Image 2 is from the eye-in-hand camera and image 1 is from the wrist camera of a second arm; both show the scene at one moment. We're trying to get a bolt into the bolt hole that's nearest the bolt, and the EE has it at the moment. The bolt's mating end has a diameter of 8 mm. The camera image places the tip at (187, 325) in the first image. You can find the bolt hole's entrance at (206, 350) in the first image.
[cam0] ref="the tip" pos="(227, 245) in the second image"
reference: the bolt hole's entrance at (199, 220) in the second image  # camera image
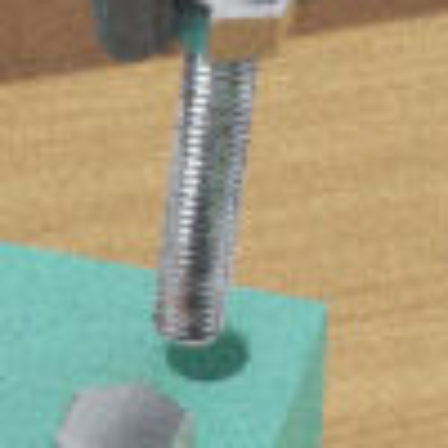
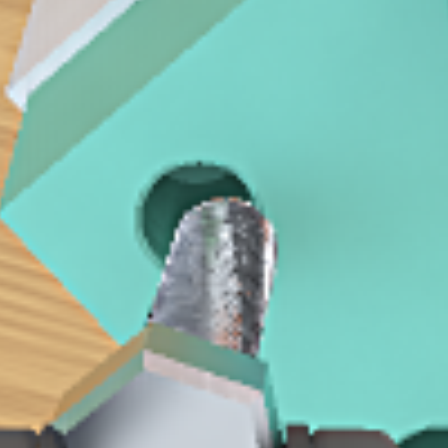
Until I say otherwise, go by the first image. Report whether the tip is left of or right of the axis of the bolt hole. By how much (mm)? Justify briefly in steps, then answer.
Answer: Tip at (187, 325), bolt hole at (206, 350)
Gap along the axis ≈ 4.1 mm
Pushed straight in, it lands at (187, 353)
Its miss has a component of 19.7 px left
Scale that way ≈ 9.23 px/mm
Offset = 19.7 / 9.23 = 2.1 mm
Answer: Left, 2.1 mm
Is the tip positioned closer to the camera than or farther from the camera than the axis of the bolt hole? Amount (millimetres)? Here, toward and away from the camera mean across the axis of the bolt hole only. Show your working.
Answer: The first image: tip at (187, 325), bolt hole at (206, 350)
The second image: tip at (227, 245), bolt hole at (199, 220)
Let g be the gap along the axis, d the offset away from the first image's camera, and s the offset to the right in the first image
s ≈ -2.1 mm
In the first image it looks 2.7 mm out along the axis: 0.75 g + 0.66 d = 2.7
In the second image it looks 2.1 mm across the axis (right is positive): -0.58 d - 0.81 s = 2.1
Solving: g = 4.2 mm, d = -0.7 mm
Answer: Closer, 0.7 mm
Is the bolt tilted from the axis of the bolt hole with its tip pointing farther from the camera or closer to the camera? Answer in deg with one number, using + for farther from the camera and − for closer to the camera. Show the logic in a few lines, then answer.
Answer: If it were straight, the bolt would be seen about 49° from end-on
It's seen about 52° from end-on
Its rear end leans 52 - 49 = 3° farther from the camera, so its tip points closer to the camera
Answer: -3
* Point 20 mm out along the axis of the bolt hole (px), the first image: (209, 207)
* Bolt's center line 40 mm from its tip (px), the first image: (226, 11)
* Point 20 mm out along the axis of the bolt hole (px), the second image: (202, 303)
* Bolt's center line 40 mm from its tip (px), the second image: (173, 444)
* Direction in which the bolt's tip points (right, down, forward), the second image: [0.10, -0.29, 0.95]
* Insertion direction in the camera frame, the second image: [0.00, -0.30, 0.95]
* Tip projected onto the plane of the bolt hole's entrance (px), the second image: (226, 229)
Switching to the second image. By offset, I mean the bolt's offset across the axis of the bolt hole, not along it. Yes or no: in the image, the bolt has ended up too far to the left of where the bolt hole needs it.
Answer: No
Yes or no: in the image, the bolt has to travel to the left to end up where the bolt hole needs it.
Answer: Yes
